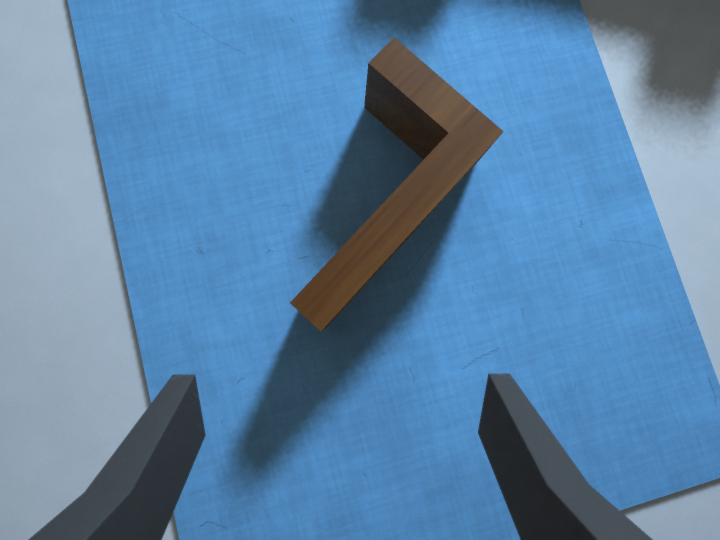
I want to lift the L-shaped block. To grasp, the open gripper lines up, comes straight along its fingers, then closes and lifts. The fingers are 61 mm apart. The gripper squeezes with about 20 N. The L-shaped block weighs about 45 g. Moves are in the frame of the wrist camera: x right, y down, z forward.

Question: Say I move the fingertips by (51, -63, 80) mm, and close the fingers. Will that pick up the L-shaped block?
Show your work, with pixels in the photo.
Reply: Open fingertips: (400, 187) and (545, 189)
Their height above the table: 20 mm
Way in: a finger hits the L-shaped block at (405, 218).
Answer: No

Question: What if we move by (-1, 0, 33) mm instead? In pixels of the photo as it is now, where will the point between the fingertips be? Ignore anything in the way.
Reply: (345, 367)

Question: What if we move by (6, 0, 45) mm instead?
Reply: (368, 359)
